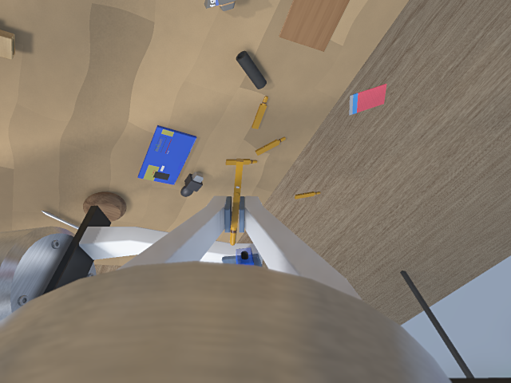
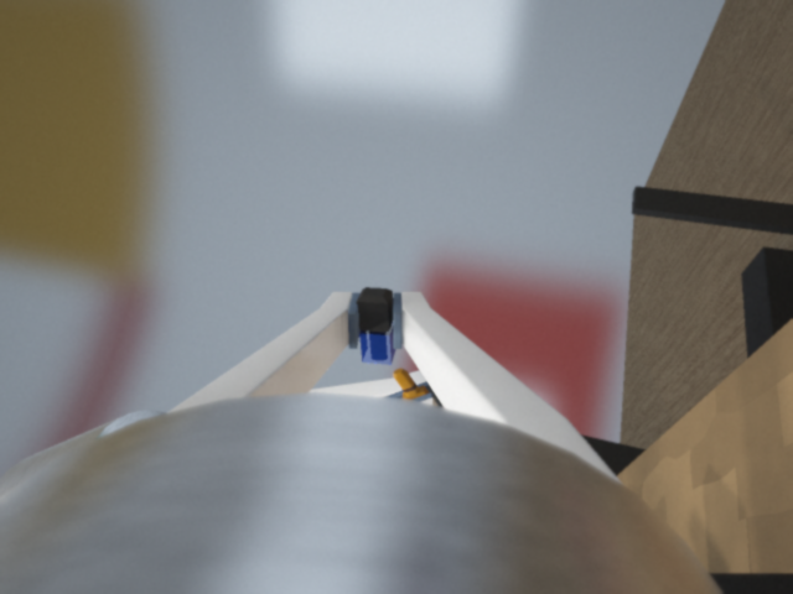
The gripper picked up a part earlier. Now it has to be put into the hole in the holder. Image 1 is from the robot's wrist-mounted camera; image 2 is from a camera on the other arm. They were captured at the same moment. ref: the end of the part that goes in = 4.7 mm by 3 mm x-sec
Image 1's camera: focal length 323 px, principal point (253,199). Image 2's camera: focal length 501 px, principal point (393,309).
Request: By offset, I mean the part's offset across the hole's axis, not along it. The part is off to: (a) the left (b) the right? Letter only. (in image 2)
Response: b
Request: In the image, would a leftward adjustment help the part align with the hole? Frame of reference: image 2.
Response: Yes
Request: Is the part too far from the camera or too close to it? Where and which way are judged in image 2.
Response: Too close to the camera, by 7 mm.
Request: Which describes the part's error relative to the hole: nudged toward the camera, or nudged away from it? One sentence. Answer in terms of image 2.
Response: It's nudged toward the camera.
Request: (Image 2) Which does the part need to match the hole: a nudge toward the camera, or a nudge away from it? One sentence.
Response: It needs a nudge away from the camera.
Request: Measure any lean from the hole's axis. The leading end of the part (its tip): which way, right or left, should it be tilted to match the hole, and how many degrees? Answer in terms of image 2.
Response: Right, 26°
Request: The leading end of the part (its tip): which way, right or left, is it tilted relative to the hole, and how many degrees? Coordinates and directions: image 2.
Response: Left, 26°
